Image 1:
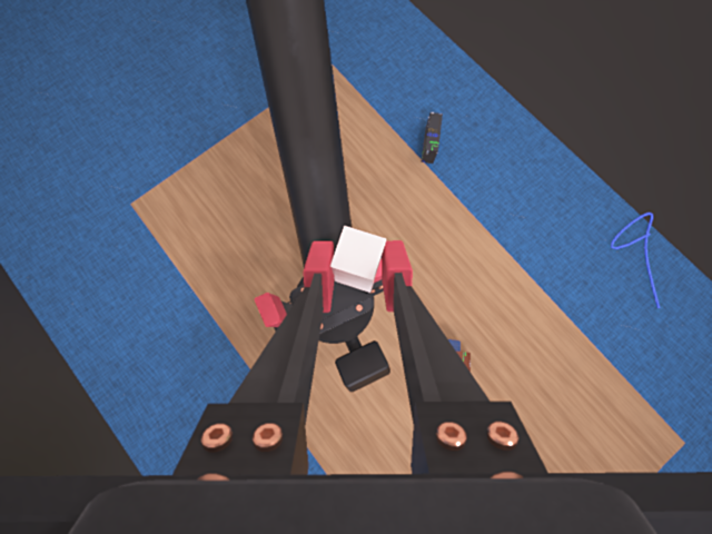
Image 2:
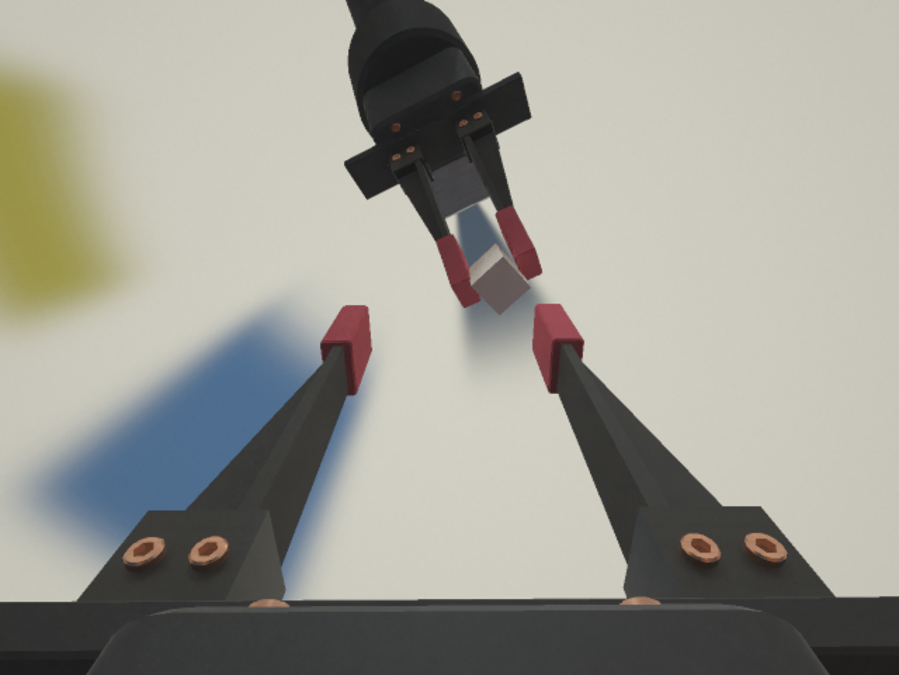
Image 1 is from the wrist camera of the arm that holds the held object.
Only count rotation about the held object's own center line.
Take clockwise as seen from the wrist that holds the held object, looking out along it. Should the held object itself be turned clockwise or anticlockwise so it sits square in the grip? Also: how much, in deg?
18.6° anticlockwise

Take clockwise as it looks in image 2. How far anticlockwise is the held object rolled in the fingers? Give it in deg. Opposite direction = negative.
18.6

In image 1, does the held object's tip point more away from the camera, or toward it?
Away
